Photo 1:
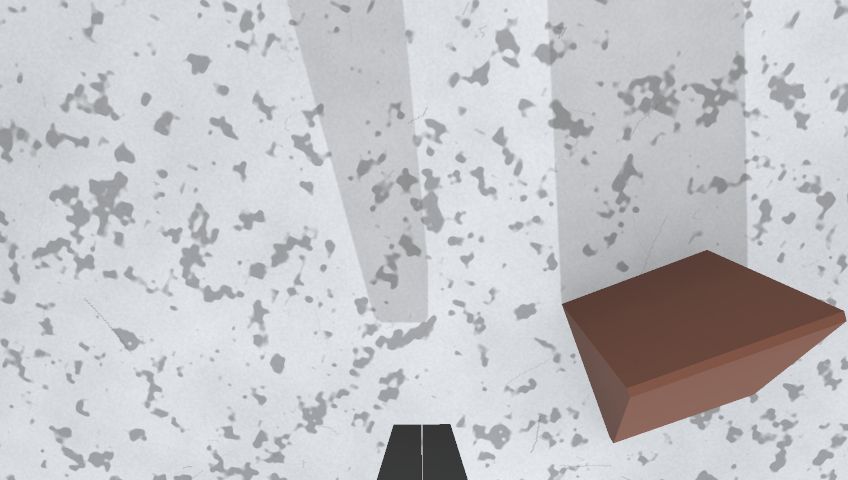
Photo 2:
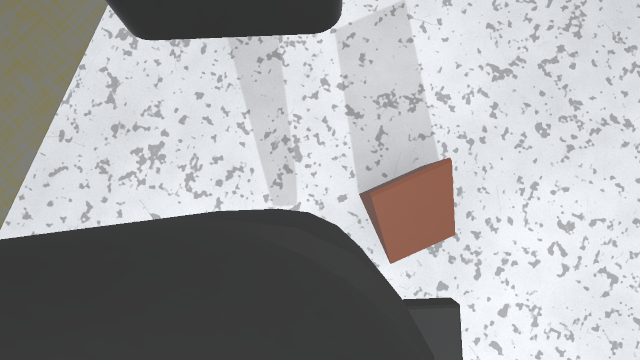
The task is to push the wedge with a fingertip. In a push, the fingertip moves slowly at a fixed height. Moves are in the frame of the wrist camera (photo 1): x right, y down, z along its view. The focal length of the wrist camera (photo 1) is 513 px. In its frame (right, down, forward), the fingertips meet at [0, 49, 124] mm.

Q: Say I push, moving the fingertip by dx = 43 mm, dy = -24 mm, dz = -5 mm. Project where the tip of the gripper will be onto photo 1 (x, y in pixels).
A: [606, 348]

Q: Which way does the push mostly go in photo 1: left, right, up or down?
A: right

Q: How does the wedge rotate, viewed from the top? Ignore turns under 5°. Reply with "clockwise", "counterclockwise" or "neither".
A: clockwise
